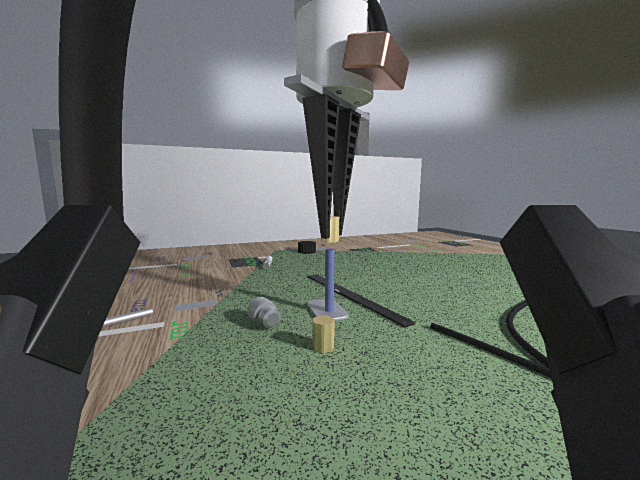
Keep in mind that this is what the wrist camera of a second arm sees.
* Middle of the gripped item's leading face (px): [329, 241]
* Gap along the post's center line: 8.4 mm
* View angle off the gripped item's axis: 81.2°
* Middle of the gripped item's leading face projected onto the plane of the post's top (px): [329, 250]
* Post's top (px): [329, 249]
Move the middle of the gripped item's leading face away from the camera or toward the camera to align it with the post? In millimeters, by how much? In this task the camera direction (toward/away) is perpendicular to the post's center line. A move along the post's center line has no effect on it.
Unclear from this view: probably between 6.0 mm toward and 13.0 mm away. I'd look again from closer, or from another side.
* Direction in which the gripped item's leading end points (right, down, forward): [-0.01, 0.99, 0.15]
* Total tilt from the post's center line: 1.5°
